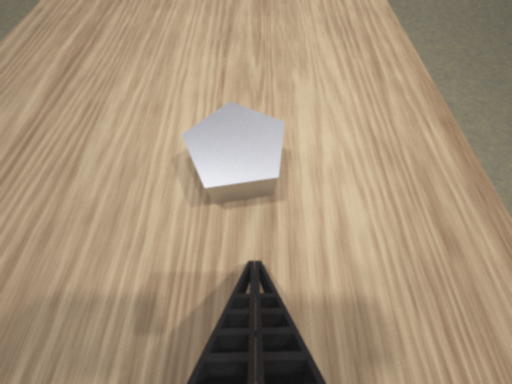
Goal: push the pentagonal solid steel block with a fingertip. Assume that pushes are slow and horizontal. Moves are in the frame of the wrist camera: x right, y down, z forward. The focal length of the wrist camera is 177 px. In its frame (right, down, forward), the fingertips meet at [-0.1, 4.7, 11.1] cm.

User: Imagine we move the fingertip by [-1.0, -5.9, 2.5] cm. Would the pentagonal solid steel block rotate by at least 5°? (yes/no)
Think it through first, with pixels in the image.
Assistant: The push goes from [254, 268] to [242, 176].
In the image, it goes mostly up.
The center of mass is at [238, 154]. Projected to the push's height, it's at [238, 159].
The push's line passes through the center of mass.
Pushing up, through the center of mass, slides it with almost no turn.
Answer: no
